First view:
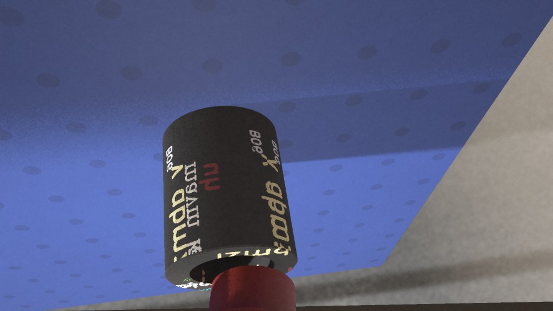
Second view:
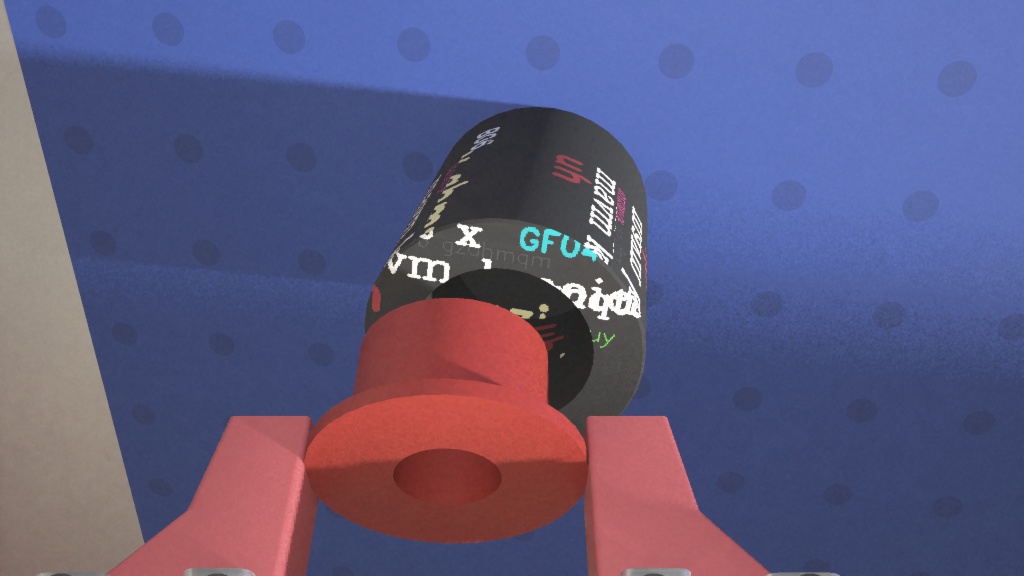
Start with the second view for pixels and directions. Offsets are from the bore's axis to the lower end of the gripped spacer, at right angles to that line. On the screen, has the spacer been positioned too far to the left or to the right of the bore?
It has been positioned too far to the left.
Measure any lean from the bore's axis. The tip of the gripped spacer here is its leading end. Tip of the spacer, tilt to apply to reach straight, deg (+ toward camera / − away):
-15°
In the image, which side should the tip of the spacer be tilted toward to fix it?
Right
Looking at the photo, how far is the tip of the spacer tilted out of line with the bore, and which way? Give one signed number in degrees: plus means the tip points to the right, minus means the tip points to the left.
-12°
